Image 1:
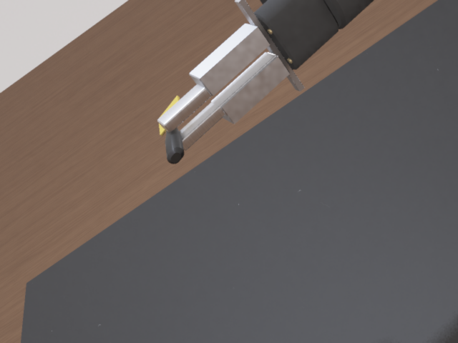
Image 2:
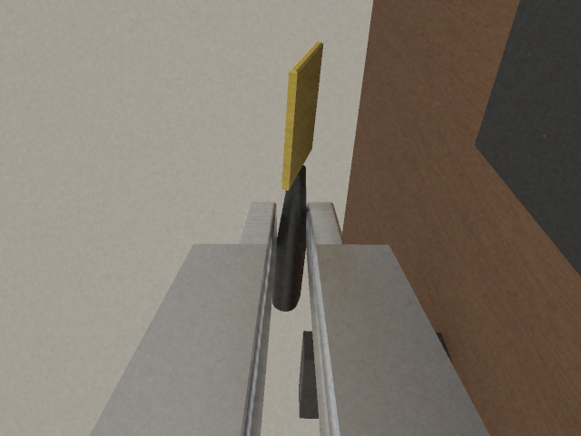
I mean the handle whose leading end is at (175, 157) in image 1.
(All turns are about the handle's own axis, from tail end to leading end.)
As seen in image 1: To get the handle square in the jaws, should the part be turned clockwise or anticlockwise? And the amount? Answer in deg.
17° clockwise

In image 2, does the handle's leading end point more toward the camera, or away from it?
Away

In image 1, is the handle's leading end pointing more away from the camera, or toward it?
Toward
